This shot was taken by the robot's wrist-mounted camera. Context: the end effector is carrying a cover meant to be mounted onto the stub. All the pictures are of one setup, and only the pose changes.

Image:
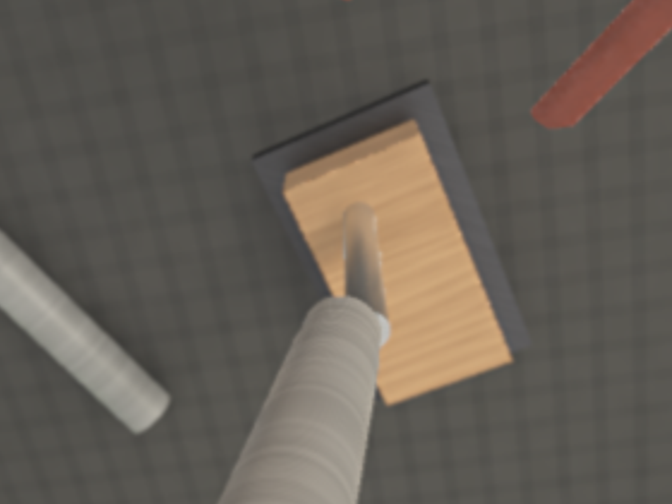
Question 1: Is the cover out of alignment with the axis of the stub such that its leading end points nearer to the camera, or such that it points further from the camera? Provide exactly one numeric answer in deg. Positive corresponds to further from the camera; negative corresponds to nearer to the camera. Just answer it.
8.5

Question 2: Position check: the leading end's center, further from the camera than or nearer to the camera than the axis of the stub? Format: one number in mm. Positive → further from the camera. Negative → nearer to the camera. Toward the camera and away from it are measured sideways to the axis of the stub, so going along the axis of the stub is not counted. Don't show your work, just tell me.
-0.6

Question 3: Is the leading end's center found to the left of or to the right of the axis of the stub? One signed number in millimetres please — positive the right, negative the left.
-4.6

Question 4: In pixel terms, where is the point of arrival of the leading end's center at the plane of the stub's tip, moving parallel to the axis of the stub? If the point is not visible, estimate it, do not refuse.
(342, 329)

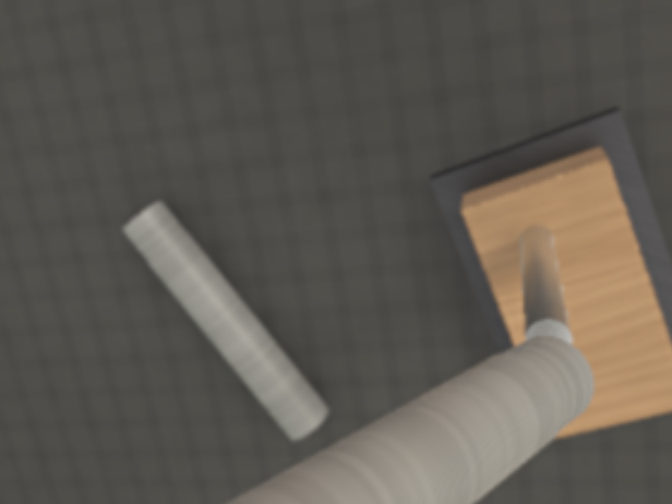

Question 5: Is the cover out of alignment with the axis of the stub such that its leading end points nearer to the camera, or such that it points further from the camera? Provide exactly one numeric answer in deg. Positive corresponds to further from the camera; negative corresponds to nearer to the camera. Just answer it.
11.5

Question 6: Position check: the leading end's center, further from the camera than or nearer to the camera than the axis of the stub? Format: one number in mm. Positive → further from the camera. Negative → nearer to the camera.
0.0

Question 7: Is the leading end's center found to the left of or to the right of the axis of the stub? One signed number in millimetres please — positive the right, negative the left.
-0.2

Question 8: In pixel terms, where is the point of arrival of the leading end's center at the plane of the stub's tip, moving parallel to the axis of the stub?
(547, 340)

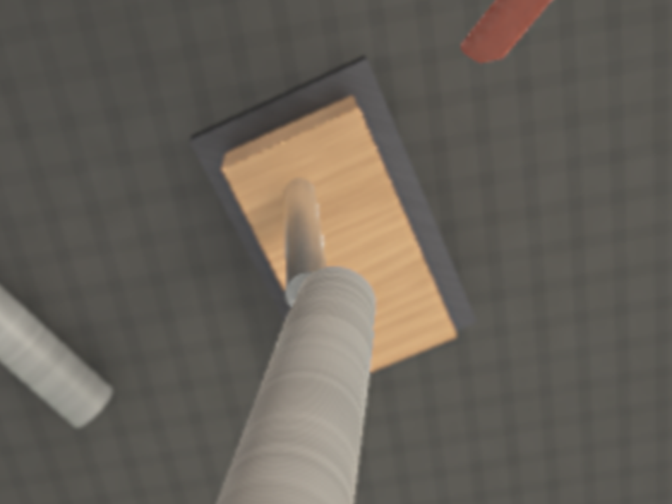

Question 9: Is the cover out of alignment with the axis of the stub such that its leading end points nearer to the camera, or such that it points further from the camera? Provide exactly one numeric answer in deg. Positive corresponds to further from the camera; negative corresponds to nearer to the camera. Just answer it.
2.6

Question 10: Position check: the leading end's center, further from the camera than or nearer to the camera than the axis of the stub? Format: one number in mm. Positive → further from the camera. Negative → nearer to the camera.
1.9

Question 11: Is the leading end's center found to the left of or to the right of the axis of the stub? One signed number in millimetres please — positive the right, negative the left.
4.7

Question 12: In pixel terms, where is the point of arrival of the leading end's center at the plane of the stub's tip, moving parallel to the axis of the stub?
(335, 299)

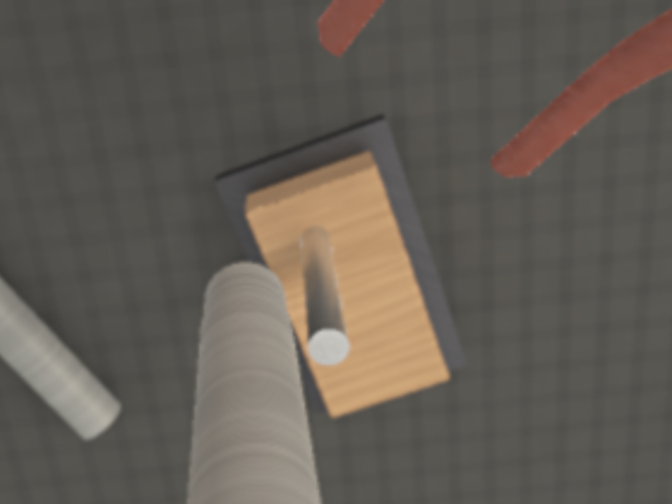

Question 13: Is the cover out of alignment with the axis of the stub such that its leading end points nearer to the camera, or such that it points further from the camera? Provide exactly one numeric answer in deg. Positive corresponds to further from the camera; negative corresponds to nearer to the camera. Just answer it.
1.1

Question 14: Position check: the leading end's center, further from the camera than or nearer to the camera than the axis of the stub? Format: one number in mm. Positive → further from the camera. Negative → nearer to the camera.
-15.9

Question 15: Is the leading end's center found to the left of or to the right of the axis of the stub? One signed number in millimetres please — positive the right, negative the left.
-15.4

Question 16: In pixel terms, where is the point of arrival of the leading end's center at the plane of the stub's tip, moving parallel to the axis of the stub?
(247, 276)
